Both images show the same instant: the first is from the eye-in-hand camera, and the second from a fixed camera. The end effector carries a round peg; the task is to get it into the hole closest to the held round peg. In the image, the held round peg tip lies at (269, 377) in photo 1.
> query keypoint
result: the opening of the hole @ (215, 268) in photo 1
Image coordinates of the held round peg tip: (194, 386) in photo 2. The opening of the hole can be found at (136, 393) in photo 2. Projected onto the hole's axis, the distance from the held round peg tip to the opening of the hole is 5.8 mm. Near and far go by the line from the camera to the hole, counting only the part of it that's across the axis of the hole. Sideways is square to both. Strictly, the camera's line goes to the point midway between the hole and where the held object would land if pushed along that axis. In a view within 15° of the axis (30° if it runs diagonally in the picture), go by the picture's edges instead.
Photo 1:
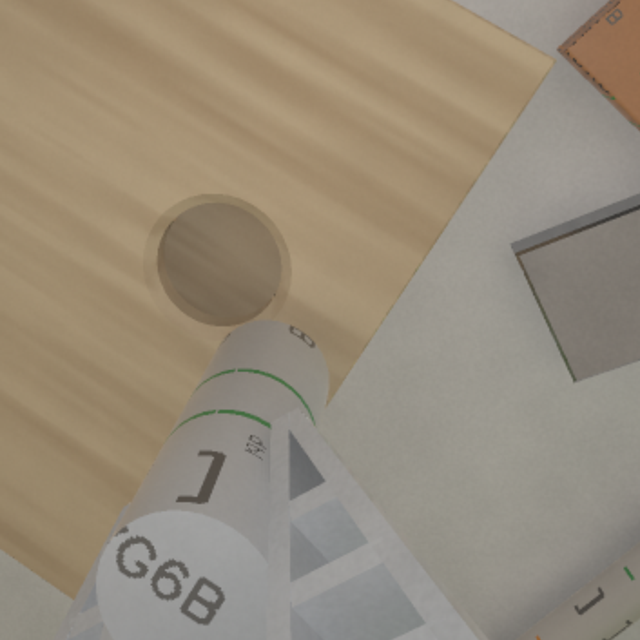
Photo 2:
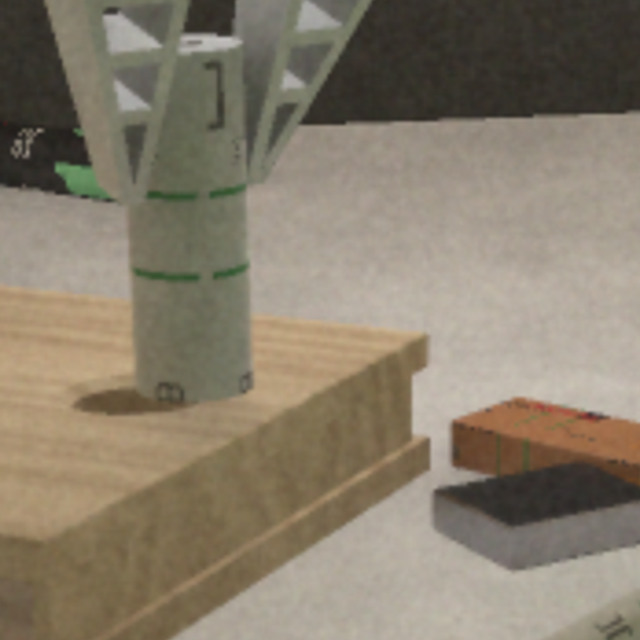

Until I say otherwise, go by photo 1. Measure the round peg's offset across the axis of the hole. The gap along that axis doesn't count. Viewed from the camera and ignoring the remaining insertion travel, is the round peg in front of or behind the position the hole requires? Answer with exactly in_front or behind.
behind
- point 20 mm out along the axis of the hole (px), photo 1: (188, 304)
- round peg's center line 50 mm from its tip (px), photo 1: (203, 555)
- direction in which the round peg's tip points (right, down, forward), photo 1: [0.21, -0.14, 0.97]
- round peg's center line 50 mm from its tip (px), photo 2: (182, 91)
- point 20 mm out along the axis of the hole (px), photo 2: (130, 282)
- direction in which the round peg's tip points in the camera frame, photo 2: [0.00, 0.95, 0.31]
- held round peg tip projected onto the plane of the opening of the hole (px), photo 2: (195, 418)
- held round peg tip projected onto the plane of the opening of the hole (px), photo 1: (274, 363)
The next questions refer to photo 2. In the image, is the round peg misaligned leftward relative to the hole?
No
